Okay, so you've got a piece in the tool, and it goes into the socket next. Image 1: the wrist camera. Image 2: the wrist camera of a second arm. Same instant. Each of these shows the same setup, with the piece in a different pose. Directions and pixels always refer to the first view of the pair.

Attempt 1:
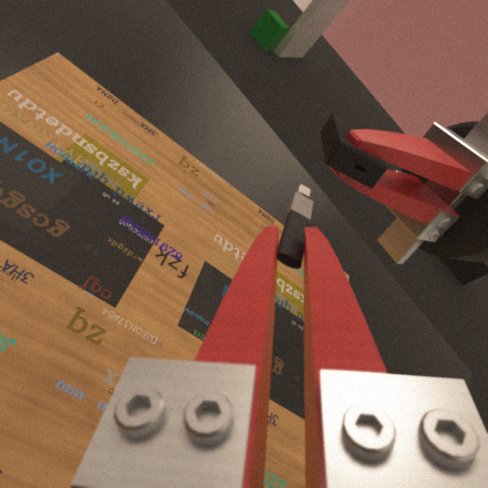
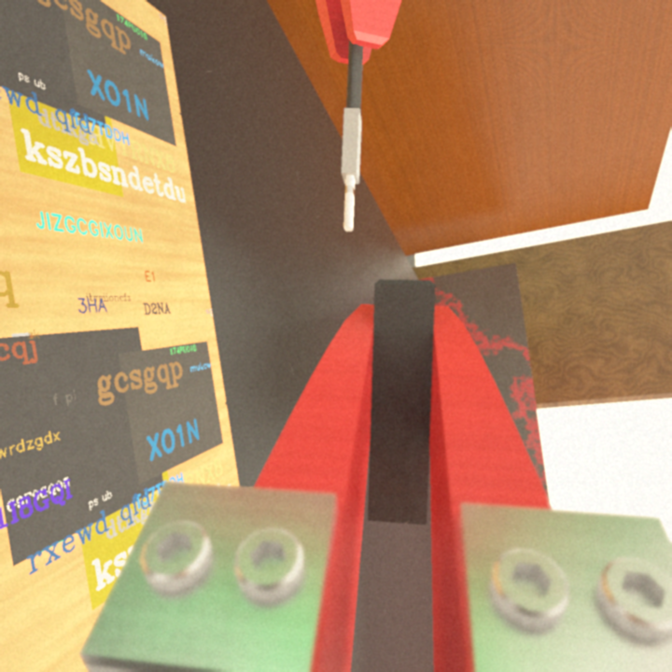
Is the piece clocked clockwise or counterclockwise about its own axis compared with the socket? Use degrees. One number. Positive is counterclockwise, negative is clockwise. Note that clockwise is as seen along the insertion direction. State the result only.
1
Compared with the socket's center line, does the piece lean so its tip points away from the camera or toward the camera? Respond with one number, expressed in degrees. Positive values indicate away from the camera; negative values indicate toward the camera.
5
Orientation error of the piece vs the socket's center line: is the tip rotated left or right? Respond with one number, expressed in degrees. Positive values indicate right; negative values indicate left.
5
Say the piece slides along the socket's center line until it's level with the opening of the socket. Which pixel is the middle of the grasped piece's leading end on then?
(304, 175)
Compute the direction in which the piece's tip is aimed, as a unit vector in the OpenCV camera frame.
[0.22, -0.49, 0.85]

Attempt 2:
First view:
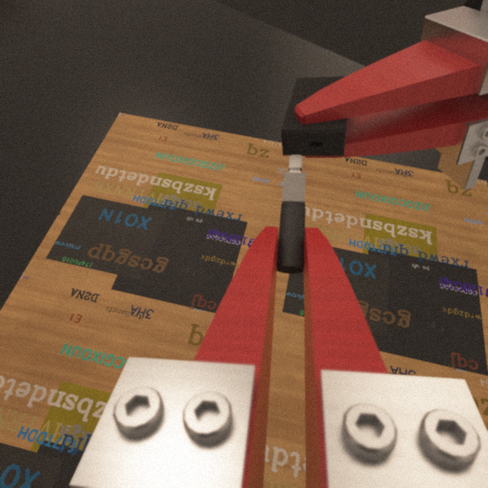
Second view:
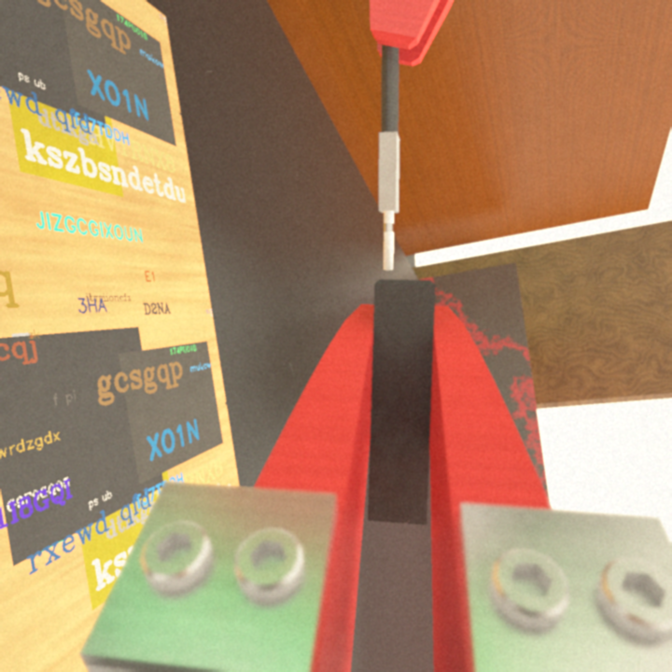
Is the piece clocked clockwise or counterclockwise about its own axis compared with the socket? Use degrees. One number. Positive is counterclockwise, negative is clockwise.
-3
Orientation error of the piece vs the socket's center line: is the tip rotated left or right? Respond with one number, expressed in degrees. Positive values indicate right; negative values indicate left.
-6
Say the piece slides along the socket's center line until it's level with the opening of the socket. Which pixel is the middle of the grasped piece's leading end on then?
(296, 152)
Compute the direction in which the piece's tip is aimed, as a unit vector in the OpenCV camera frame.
[0.12, -0.73, 0.67]

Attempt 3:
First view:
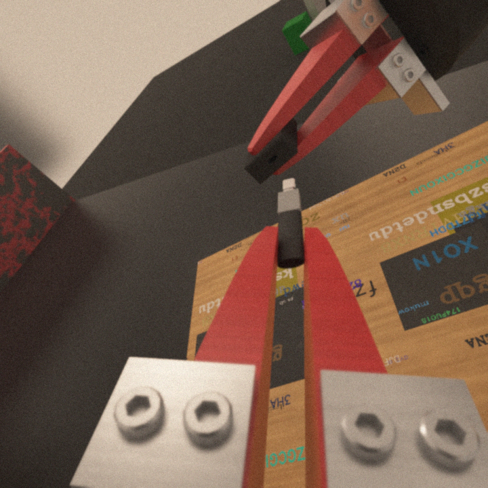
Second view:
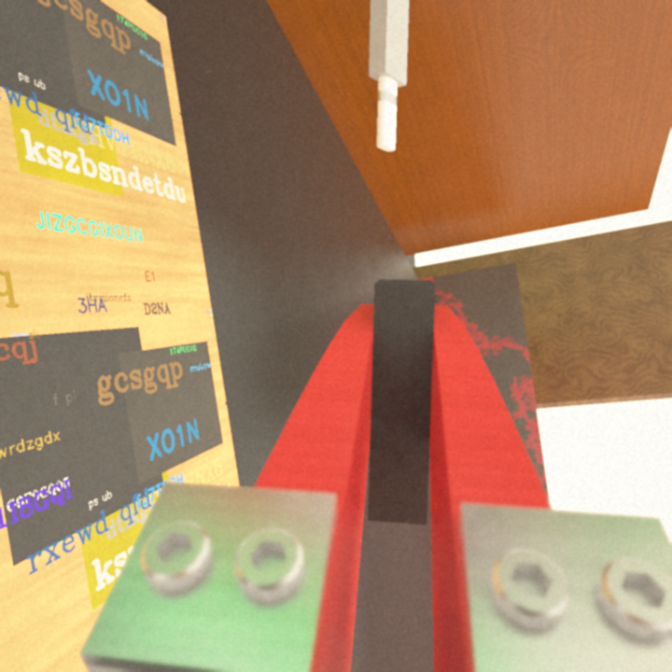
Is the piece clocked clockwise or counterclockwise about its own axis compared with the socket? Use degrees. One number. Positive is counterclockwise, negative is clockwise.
-29
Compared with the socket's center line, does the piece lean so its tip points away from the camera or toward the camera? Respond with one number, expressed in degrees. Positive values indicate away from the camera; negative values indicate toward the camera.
1
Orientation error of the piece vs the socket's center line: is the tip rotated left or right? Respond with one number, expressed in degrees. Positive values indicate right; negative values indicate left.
-1
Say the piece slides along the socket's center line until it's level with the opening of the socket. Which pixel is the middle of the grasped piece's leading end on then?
(289, 157)
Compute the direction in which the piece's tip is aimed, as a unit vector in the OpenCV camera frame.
[0.09, -0.55, 0.83]

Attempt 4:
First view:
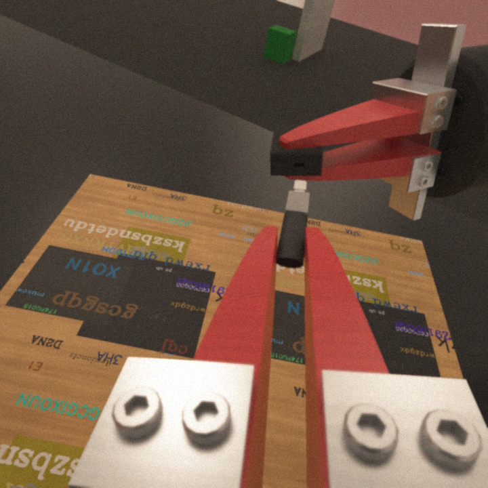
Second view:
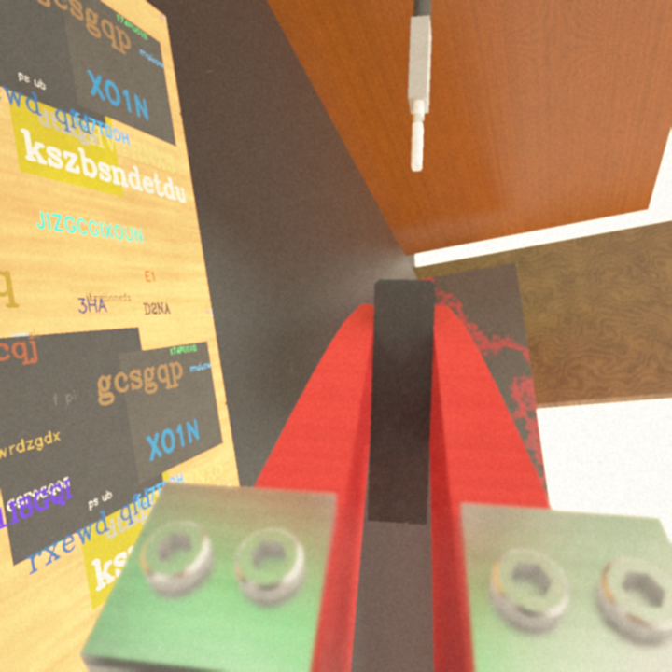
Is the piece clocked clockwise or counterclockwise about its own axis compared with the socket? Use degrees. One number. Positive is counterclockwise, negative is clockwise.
-5
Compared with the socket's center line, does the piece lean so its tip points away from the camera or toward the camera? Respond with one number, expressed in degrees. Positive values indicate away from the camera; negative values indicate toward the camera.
0
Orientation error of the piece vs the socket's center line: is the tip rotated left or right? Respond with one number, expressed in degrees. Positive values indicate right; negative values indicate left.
4
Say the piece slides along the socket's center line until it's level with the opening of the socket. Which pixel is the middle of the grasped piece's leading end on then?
(300, 161)
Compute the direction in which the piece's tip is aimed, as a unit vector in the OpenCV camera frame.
[0.18, -0.54, 0.82]

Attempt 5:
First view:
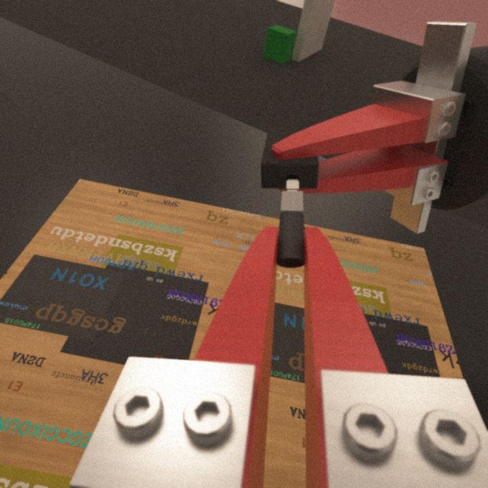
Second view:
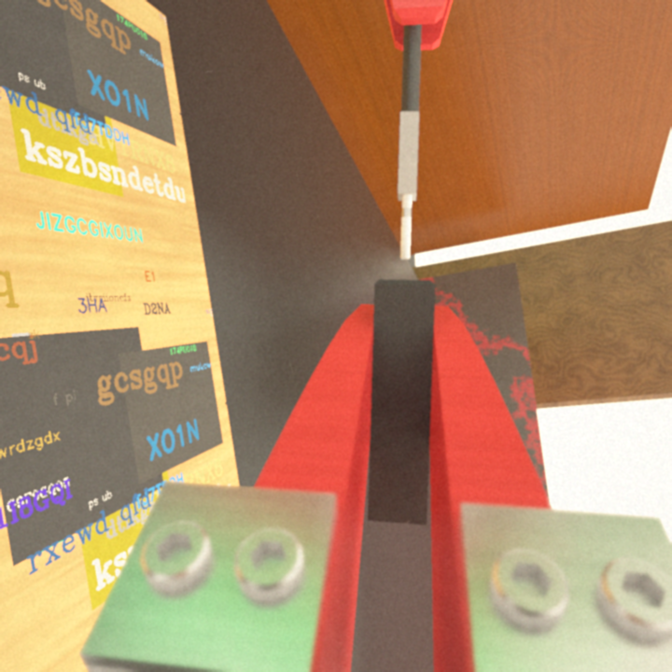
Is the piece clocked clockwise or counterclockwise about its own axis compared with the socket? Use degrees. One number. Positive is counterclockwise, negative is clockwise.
0
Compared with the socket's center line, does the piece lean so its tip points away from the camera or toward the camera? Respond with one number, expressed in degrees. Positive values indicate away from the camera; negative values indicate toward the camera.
0
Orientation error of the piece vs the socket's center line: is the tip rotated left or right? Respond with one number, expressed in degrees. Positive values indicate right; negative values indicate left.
0
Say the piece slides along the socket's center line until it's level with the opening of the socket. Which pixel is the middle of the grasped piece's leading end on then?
(292, 177)
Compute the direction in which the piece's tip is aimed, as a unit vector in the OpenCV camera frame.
[0.12, -0.54, 0.83]

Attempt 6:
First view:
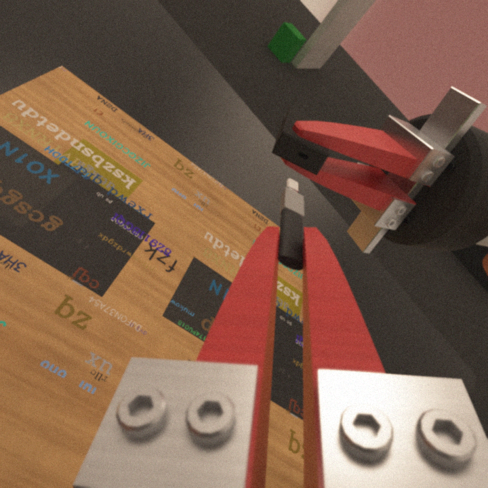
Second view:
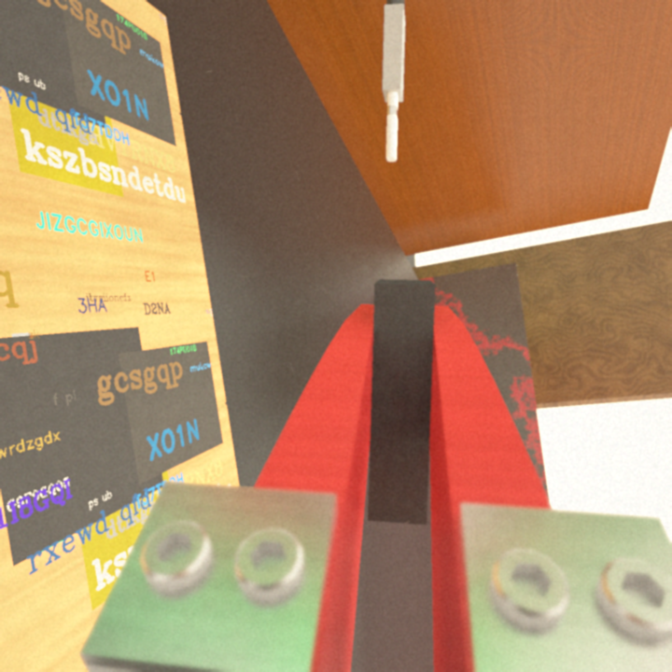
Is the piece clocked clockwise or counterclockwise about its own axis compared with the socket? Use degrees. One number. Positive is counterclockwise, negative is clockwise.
-2
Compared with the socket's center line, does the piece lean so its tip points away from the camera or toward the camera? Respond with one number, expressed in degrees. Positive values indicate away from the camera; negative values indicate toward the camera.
-1
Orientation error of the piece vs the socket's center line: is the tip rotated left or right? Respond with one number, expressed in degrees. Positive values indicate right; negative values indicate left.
-3
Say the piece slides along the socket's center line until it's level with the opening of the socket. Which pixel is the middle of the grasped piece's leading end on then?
(295, 160)
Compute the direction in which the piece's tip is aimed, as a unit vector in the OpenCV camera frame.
[0.12, -0.54, 0.83]
